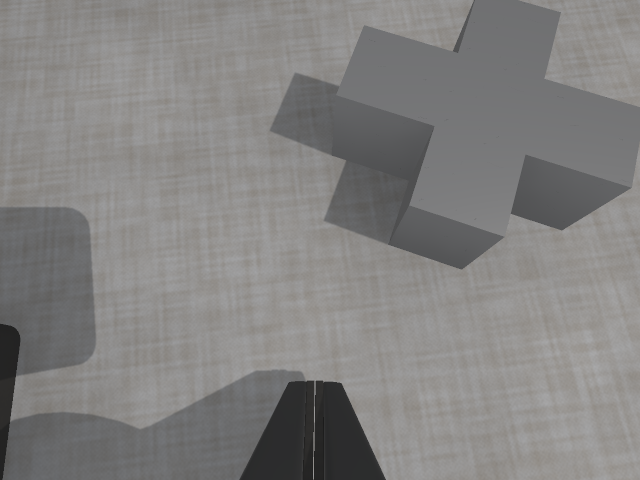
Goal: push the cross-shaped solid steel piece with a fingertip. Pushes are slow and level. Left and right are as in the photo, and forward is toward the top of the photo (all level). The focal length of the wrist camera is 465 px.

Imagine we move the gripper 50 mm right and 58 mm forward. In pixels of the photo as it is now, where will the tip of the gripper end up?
(486, 184)

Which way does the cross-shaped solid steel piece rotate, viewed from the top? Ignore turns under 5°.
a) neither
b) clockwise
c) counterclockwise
c
